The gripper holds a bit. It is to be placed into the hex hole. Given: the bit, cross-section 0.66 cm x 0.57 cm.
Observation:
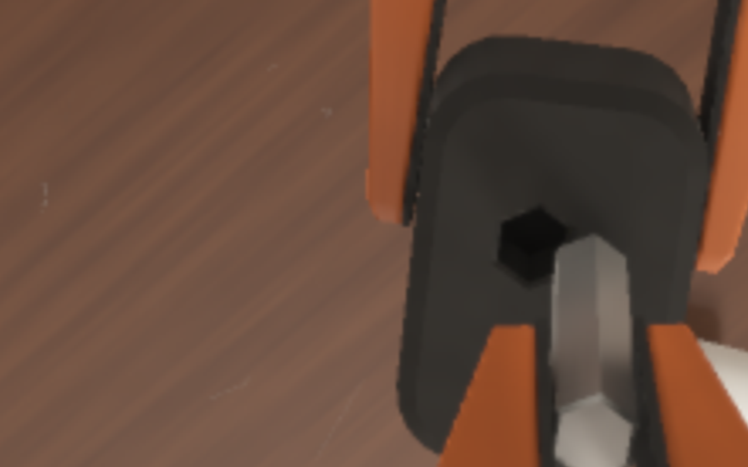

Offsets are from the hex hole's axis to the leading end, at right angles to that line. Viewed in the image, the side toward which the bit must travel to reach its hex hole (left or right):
Left
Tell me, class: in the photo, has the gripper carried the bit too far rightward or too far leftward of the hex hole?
It has carried it too far rightward.
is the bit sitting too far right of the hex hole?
yes
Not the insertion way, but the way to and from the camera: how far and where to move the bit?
2 mm closer to the camera
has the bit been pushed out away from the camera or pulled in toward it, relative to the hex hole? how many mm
pushed out away from the camera, 2 mm
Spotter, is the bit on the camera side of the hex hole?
No
